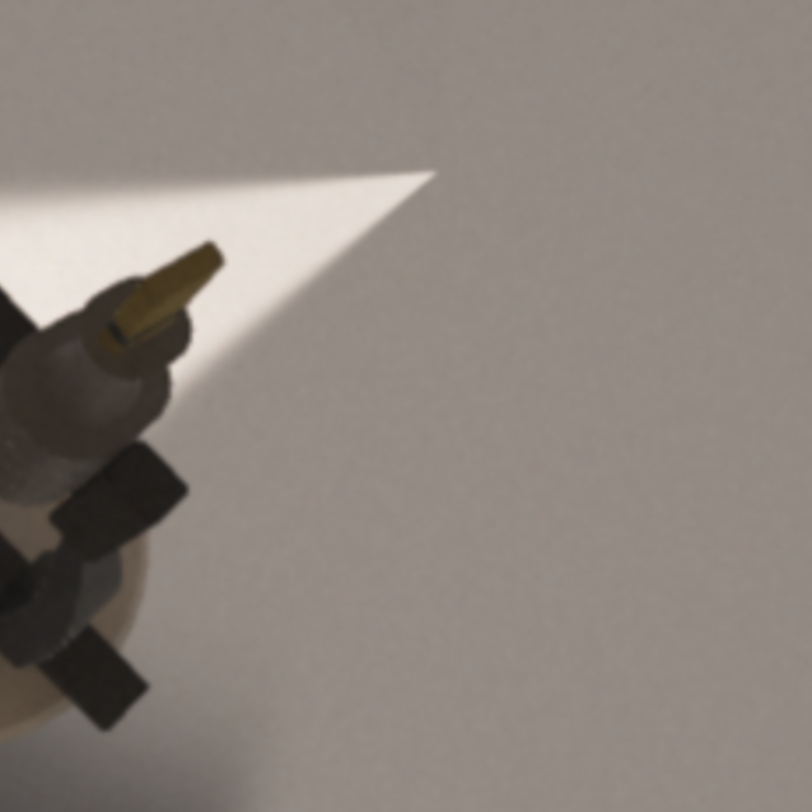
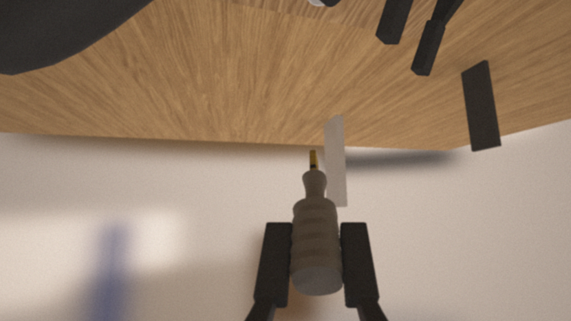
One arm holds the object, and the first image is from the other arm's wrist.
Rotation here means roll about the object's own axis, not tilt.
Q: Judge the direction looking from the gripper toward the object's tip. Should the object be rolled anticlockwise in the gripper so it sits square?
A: no
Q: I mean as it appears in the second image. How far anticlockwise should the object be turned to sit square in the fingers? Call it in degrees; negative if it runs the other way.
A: -9.6
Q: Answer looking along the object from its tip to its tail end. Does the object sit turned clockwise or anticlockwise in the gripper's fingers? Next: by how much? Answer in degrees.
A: clockwise, 9.6°
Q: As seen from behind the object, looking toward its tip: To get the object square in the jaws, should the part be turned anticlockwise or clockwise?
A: clockwise
